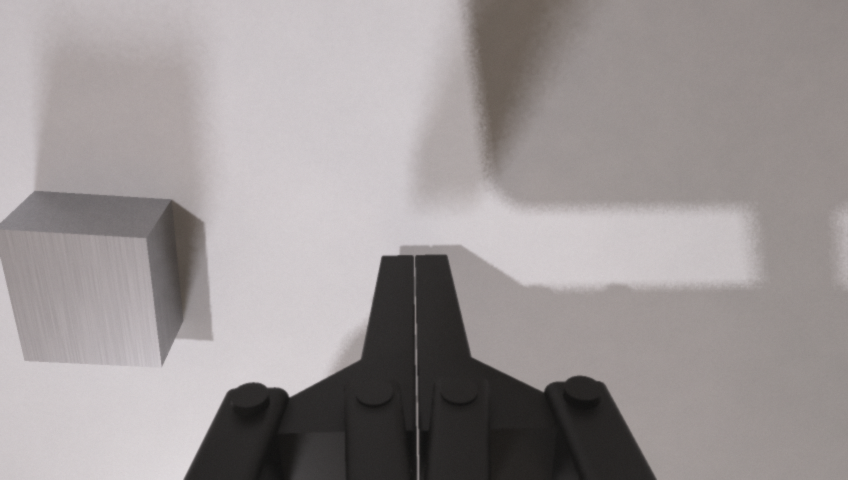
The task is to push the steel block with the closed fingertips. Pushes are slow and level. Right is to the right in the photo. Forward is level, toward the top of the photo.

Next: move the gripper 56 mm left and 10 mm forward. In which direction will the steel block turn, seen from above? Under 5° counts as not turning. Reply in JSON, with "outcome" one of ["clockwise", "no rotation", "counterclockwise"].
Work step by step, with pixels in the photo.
The push goes from (414, 280) to (75, 233).
In the photo, it goes mostly left.
The center of mass is at (98, 279).
The push's line passes above the center of mass.
Pushing left, above the center of mass, turns it counterclockwise.
Answer: {"outcome": "counterclockwise"}
